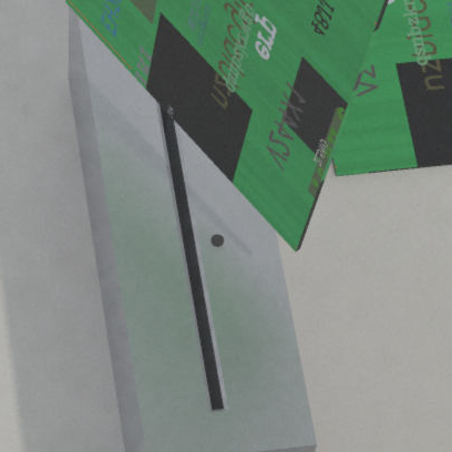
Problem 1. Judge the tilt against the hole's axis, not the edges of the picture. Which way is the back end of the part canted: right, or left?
It's canted right.
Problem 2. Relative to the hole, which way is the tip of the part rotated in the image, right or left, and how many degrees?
Left, 3.7 degrees
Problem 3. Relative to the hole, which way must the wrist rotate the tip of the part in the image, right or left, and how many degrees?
Right, 3.7 degrees
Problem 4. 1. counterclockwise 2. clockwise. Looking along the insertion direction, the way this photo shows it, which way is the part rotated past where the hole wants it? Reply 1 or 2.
1
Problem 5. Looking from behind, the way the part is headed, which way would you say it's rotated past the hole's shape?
Counterclockwise.
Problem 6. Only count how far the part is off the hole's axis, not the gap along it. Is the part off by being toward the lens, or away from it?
Away from the lens, 13.6 mm.
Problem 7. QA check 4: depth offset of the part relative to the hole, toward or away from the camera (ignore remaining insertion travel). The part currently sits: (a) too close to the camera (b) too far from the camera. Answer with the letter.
b
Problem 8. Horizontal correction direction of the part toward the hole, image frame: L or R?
R
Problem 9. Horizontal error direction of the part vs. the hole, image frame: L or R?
L
